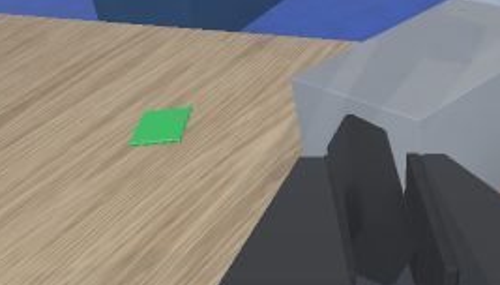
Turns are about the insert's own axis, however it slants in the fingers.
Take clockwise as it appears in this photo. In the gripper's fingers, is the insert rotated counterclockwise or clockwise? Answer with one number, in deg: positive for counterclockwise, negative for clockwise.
-28
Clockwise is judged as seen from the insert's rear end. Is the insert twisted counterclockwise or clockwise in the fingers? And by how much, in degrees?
Clockwise, 28 degrees
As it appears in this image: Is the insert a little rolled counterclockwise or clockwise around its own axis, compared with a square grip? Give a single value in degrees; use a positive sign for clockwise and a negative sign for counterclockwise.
28
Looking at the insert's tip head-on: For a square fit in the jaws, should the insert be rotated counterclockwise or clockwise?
Clockwise
